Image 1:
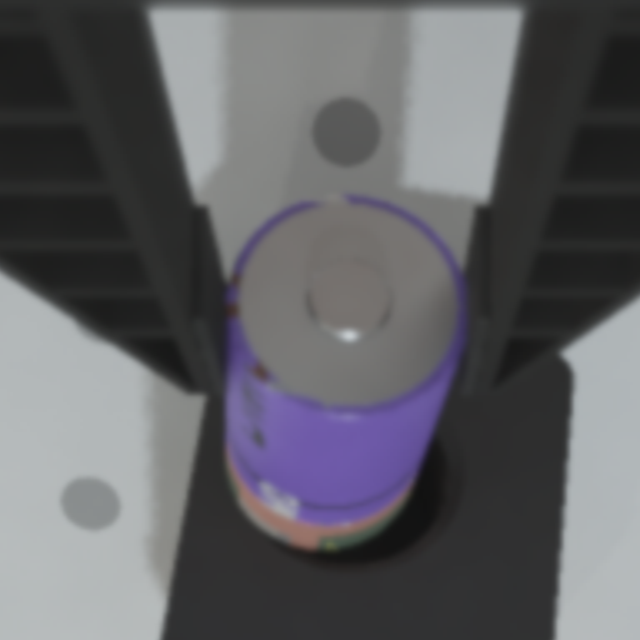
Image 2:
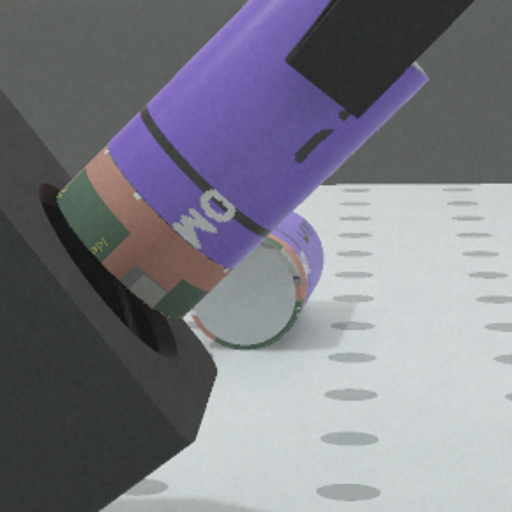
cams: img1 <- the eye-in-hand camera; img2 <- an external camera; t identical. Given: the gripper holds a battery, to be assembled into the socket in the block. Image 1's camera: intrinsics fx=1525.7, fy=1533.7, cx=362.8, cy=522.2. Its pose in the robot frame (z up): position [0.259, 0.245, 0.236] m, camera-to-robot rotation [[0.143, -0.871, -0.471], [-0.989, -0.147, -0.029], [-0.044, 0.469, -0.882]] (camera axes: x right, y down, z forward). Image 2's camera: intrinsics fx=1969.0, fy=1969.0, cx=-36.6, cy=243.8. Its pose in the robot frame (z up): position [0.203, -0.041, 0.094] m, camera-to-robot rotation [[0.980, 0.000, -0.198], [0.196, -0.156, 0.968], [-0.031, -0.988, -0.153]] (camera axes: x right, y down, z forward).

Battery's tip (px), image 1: x=321, y=458
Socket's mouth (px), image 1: x=350, y=465
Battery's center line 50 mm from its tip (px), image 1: x=349, y=302
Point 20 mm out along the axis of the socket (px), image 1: x=363, y=396
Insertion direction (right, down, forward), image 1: [-0.09, 0.40, 0.91]
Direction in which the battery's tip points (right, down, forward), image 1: [-0.09, 0.29, 0.95]
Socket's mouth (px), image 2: x=108, y=270
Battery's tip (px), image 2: x=119, y=257
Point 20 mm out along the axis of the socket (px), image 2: x=216, y=186
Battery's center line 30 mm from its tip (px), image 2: x=263, y=113
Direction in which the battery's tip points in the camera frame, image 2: [-0.67, 0.69, 0.26]
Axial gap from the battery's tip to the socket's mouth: 1.6 mm
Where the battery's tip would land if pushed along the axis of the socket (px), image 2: x=110, y=263
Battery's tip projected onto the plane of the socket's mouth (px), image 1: x=320, y=463
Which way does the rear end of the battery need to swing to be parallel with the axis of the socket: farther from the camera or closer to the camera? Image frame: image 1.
Farther
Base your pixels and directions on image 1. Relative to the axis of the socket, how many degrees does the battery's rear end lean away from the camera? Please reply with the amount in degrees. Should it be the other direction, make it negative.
-7
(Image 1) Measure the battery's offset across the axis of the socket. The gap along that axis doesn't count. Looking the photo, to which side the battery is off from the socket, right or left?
Left
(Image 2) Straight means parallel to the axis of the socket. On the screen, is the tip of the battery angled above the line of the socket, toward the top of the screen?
No
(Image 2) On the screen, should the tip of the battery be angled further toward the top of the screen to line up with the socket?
Yes
